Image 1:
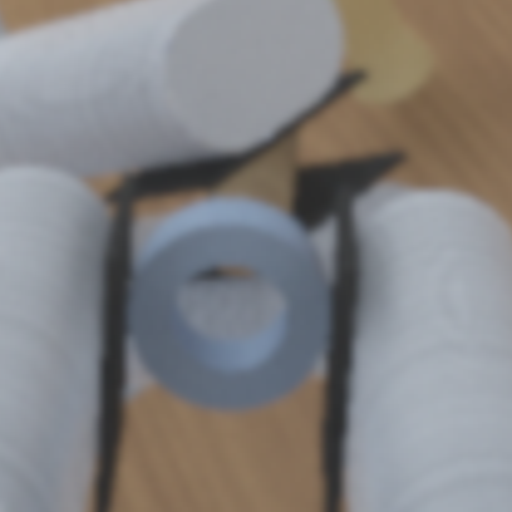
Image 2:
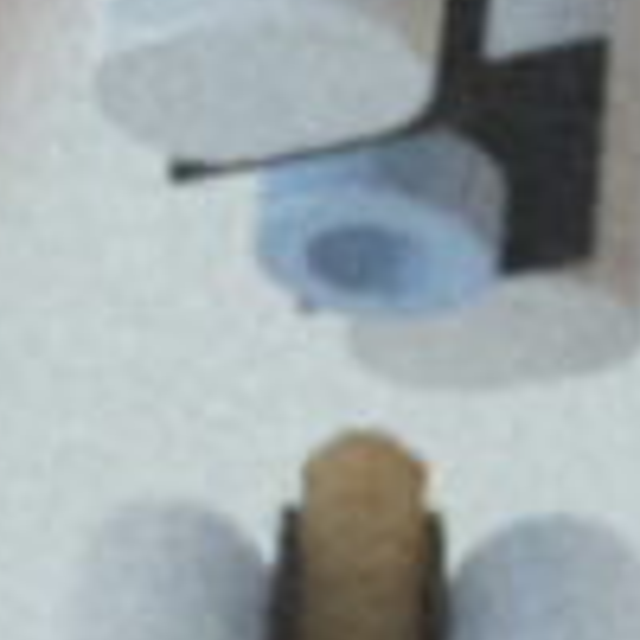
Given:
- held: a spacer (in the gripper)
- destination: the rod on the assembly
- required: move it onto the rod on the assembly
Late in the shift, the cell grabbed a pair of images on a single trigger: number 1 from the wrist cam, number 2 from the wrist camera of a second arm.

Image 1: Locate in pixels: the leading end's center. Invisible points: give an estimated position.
x=230, y=289
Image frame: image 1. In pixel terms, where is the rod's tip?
x=240, y=240
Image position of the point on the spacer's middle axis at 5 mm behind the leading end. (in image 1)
x=229, y=315
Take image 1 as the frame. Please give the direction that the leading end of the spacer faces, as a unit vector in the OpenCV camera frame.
[0.03, -0.26, 0.96]
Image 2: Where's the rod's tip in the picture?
x=365, y=442
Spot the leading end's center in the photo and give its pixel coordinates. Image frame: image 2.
x=372, y=261
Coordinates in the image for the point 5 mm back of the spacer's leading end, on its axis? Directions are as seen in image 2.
x=380, y=192
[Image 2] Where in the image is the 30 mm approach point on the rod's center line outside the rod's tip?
x=382, y=23
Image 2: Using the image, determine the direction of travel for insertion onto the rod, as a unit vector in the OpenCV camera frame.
[-0.05, 0.88, -0.46]
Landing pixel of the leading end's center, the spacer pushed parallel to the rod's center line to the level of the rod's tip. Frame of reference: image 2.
x=365, y=443
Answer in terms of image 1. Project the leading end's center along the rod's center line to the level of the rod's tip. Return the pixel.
x=241, y=239
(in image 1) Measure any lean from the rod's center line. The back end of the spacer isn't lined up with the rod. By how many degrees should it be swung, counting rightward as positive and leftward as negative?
-3°
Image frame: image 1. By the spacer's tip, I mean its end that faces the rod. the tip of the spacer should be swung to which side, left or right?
right
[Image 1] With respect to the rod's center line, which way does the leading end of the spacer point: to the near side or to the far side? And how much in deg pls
near side, 2°
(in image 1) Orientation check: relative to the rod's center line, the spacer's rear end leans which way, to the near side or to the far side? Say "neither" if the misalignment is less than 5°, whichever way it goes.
neither
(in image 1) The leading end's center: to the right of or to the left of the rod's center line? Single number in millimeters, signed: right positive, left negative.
0.1
